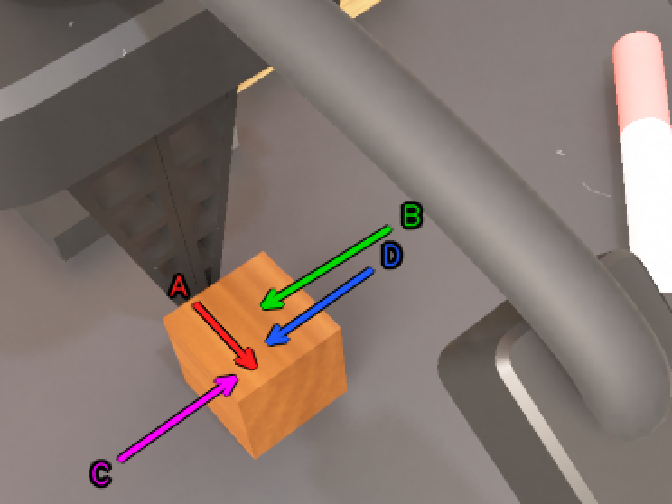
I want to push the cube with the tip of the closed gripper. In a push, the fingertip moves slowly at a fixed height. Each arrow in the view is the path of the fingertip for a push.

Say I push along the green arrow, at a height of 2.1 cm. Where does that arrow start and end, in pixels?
From [388, 229] to [264, 305]

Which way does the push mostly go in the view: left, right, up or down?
left

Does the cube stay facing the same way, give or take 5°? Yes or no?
No
